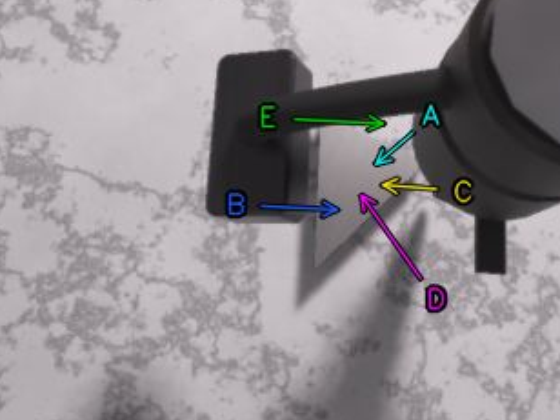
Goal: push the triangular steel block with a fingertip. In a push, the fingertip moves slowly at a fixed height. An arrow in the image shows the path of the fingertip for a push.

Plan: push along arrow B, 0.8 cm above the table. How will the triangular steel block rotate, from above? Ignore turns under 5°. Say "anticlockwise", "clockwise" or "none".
anticlockwise
